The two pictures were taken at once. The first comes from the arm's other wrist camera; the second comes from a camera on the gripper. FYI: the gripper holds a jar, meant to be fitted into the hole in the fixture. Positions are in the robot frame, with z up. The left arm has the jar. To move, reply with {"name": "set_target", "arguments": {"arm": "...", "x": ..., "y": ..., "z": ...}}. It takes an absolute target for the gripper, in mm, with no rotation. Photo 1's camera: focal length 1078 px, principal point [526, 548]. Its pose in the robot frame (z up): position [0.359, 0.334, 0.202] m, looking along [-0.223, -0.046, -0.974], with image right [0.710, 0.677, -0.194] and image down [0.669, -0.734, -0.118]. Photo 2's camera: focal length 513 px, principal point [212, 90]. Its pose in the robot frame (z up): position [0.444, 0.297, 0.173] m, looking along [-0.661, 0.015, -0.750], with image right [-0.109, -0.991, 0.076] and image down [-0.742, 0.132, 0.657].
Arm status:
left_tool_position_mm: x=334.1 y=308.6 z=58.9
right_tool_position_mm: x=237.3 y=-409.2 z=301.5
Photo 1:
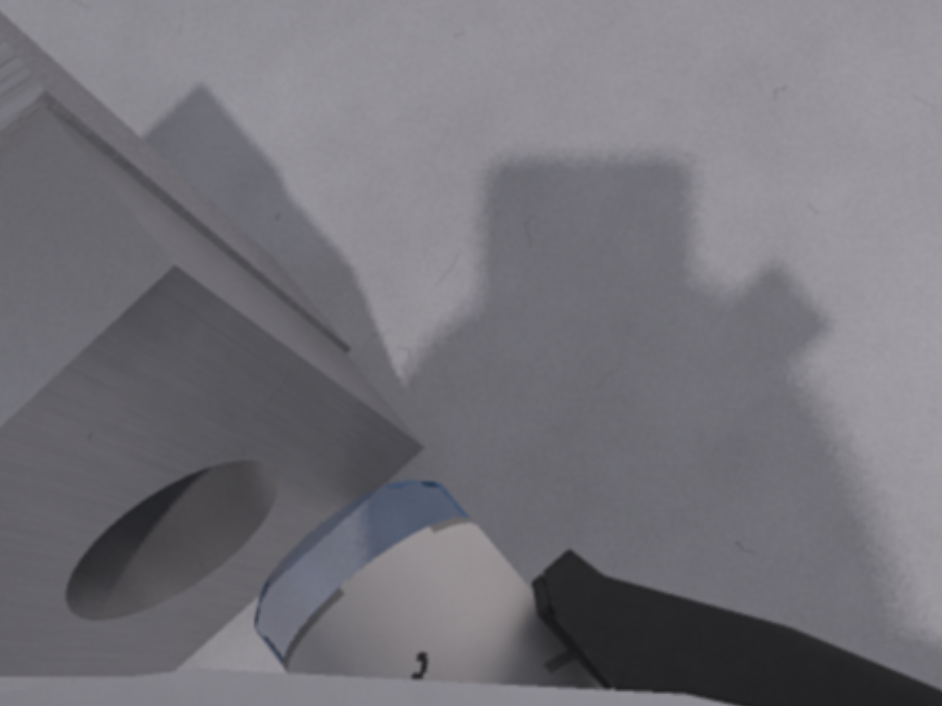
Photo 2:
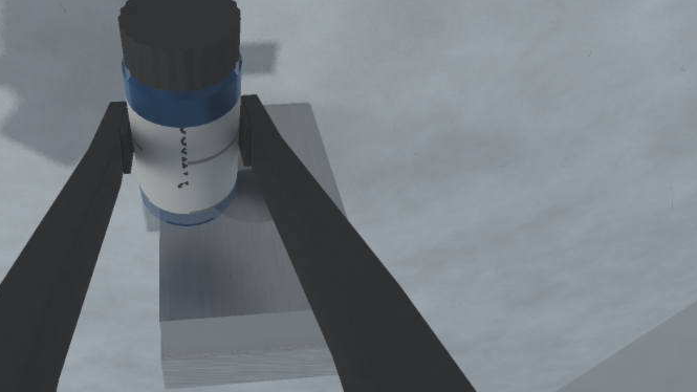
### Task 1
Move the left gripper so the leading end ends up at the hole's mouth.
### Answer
{"name": "set_target", "arguments": {"arm": "left", "x": 304.0, "y": 286.4, "z": 36.0}}
